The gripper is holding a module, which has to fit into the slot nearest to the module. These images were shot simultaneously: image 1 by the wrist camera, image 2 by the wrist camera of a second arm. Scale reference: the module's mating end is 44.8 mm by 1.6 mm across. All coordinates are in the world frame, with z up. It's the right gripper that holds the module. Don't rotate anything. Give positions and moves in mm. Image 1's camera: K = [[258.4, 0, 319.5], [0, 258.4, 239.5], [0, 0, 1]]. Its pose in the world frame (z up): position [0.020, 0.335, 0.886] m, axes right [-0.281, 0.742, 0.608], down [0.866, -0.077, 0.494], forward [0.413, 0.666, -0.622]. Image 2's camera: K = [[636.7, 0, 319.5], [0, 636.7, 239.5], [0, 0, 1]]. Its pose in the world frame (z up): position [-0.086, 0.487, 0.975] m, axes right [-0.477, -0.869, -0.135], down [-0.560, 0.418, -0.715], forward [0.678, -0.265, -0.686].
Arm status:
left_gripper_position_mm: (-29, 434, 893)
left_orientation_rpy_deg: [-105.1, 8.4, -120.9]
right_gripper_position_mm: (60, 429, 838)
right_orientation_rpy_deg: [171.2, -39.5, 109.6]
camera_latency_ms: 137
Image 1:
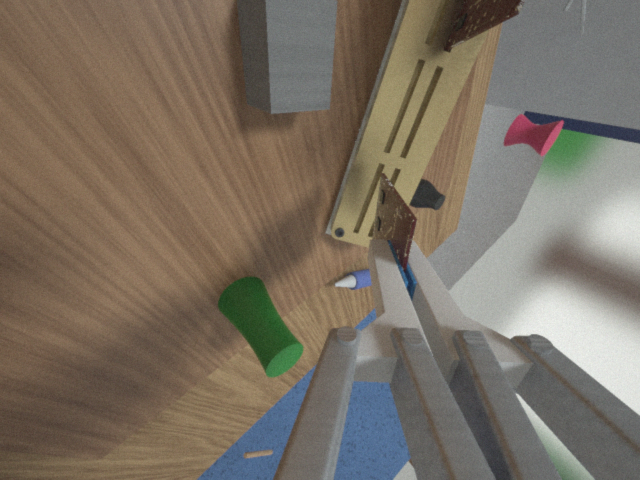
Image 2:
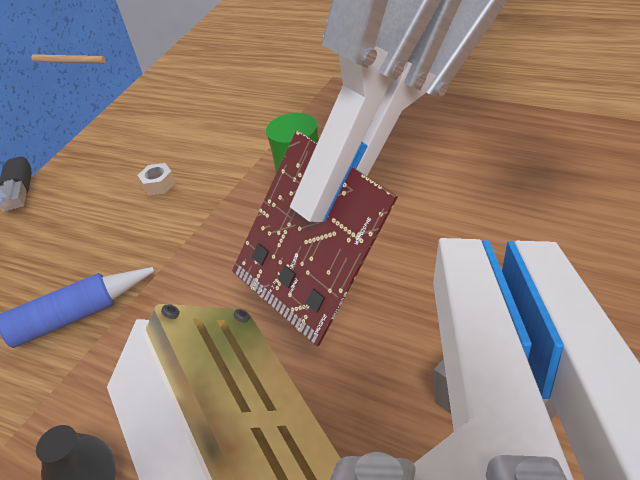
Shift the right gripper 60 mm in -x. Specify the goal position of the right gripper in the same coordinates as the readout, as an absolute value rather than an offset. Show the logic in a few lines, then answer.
Now at (60, 429, 838)
Move by (-60, 0, 0)
x: 60 - 60 = 0
y: 429 + 0 = 429
z: 838 + 0 = 838
Answer: (0, 429, 838)
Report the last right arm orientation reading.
[171.2, -39.5, 109.6]
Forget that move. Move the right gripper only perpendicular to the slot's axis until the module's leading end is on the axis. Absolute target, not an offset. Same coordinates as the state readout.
(60, 429, 838)
